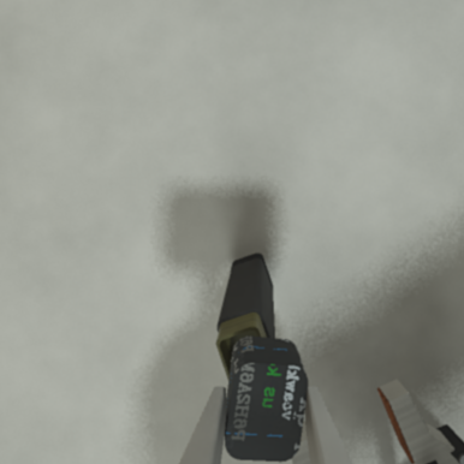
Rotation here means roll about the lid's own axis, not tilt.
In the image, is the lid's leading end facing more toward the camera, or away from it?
Away
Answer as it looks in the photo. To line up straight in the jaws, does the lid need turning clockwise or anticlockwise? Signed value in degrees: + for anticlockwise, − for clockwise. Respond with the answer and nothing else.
+8
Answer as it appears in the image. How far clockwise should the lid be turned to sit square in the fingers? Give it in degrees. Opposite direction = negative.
-8
